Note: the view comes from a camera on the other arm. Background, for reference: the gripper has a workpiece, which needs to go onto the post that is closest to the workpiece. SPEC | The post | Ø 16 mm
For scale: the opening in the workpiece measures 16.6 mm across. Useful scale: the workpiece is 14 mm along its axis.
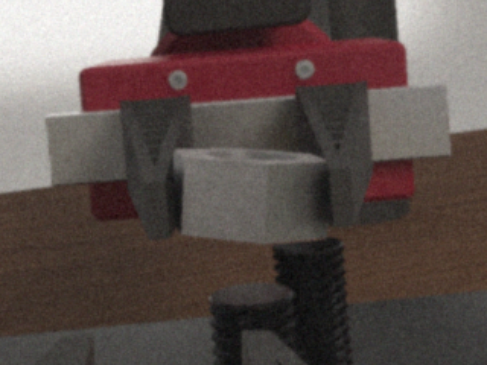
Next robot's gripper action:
Tilt the workpiece's tail end 7° left and 2° toward the camera, pivoting on its bottom. Then push it straight on.
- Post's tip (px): x=250, y=293
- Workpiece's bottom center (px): x=246, y=230
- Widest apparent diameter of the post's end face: 80 px
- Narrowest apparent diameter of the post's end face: 21 px
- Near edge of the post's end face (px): x=251, y=304
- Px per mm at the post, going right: 5.5
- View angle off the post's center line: 75°
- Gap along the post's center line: 11.6 mm
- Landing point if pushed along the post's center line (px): x=251, y=293
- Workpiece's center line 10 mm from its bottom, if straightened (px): x=242, y=175
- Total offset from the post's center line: 0.1 mm
